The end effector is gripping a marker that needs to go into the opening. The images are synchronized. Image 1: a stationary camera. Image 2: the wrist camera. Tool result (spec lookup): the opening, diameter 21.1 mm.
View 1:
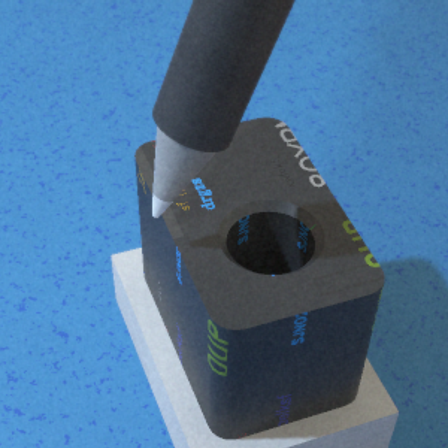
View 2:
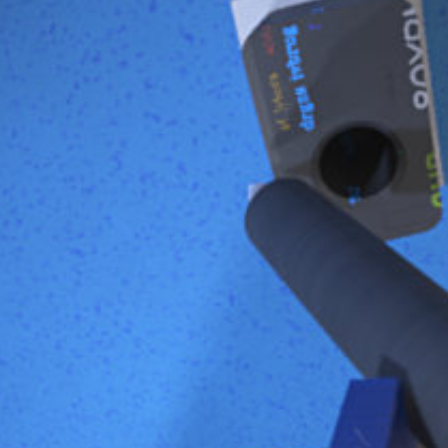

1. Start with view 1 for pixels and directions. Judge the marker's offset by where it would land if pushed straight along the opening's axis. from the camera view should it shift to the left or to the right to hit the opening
to the right

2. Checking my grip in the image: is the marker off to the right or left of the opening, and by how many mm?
Left, 26.4 mm

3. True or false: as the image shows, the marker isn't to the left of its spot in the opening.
False

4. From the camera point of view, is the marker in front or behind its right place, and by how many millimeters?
In front, 3.9 mm

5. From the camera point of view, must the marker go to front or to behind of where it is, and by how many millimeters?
To behind, 3.9 mm

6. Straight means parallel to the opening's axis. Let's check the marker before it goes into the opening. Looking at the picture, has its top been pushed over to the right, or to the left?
Right

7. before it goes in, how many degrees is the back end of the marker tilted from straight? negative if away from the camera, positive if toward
-7.1°
